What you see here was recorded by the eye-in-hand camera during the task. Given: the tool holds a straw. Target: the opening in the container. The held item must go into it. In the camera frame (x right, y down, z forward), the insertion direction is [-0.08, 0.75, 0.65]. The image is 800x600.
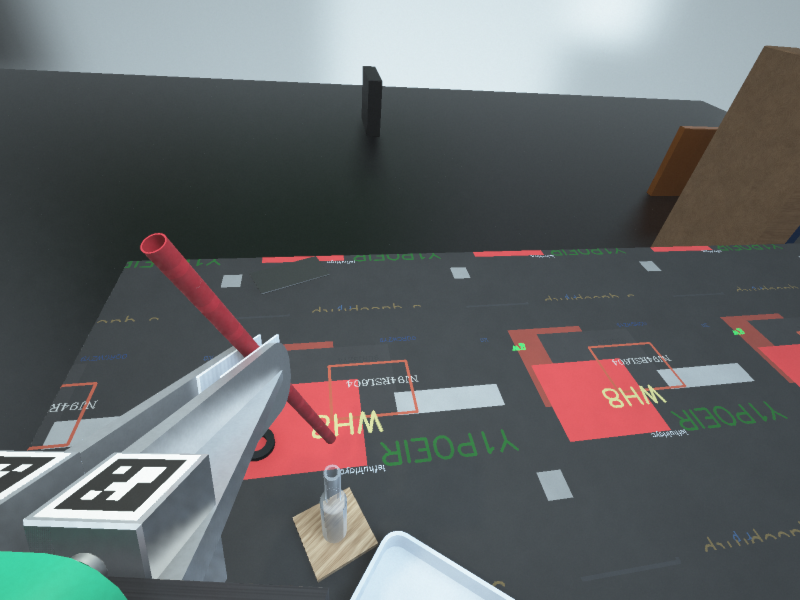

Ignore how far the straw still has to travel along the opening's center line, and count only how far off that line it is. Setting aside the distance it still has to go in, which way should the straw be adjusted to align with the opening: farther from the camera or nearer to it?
Nearer

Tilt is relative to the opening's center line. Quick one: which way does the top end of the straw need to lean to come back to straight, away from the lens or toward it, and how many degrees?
Away from the lens, 15°

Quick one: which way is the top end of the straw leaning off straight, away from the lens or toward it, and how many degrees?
Toward the lens, 15°
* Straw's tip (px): [330, 438]
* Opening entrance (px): [332, 472]
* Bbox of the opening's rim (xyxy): [326, 466, 337, 477]
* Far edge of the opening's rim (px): [331, 466]
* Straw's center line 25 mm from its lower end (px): [317, 424]
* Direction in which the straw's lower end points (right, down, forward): [0.10, 0.54, 0.84]
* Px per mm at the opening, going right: 1.9
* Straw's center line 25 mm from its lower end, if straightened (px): [329, 410]
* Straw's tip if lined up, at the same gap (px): [331, 446]
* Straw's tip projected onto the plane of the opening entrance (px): [331, 464]
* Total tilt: 20°
